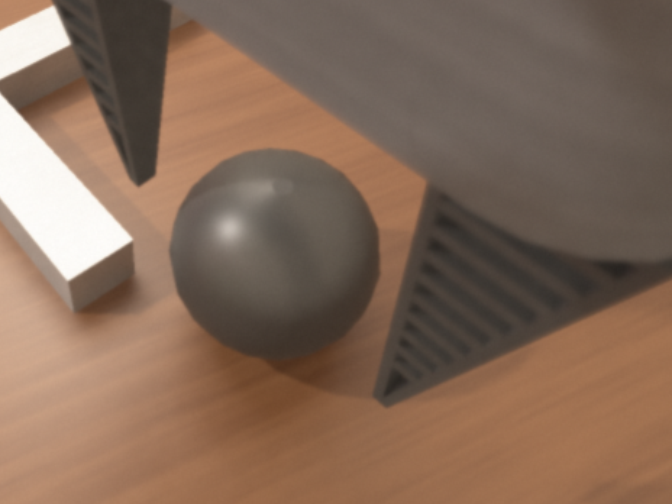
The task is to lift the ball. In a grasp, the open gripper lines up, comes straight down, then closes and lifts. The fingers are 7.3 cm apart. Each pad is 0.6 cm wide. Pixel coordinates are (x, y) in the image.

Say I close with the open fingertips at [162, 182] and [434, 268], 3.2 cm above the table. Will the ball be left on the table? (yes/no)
no
